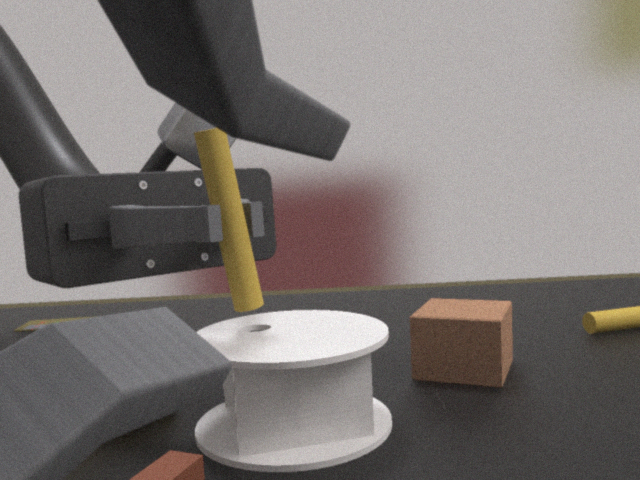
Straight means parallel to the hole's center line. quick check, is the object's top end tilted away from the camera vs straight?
no

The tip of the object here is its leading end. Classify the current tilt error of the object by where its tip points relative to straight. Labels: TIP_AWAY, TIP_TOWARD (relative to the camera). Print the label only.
TIP_AWAY

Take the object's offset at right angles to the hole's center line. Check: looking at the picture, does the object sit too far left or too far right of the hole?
Too far left

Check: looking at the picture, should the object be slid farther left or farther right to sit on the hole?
Farther right

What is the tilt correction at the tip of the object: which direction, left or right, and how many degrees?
Left, 9°

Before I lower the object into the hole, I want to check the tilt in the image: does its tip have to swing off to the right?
No

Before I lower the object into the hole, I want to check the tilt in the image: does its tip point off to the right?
Yes
